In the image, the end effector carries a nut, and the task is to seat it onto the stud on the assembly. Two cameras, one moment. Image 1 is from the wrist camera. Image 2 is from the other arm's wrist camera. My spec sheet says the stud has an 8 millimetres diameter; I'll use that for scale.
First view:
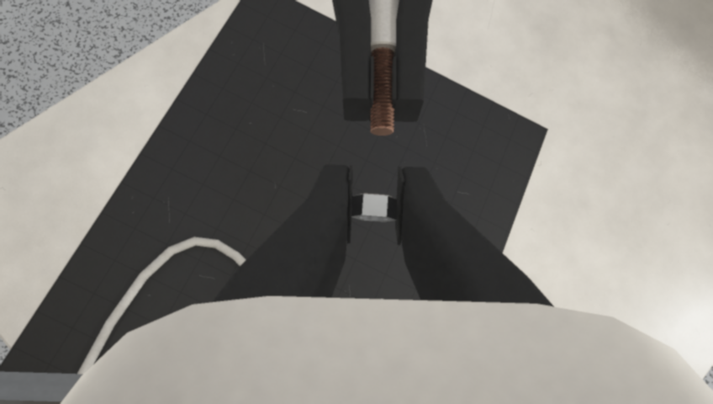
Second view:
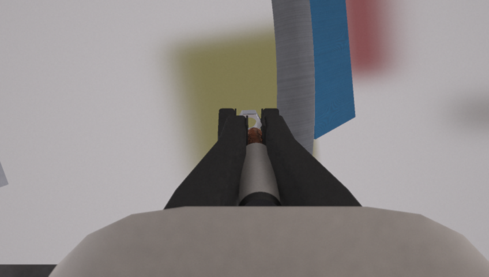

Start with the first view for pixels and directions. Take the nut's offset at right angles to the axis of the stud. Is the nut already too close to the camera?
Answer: Yes
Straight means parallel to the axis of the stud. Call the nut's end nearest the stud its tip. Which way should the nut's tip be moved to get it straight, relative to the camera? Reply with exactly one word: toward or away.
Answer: away
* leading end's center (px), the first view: (375, 197)
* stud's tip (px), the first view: (382, 131)
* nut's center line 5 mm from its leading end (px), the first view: (374, 212)
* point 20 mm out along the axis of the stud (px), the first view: (381, 191)
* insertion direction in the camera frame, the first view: [0.02, -0.98, 0.20]
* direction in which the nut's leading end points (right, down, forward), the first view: [0.08, -0.98, 0.16]
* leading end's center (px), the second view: (249, 124)
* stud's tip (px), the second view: (254, 134)
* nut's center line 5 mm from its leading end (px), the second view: (248, 121)
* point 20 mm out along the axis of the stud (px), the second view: (253, 122)
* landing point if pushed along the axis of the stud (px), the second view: (250, 138)
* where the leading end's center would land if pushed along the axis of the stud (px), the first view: (375, 129)
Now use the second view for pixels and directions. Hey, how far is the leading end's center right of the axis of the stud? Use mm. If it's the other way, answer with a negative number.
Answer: -2.3
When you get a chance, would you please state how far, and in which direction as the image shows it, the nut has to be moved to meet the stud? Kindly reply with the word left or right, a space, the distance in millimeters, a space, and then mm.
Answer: right 2.3 mm
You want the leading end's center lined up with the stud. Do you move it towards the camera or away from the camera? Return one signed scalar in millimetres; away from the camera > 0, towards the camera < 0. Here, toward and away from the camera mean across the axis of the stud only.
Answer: -2.2
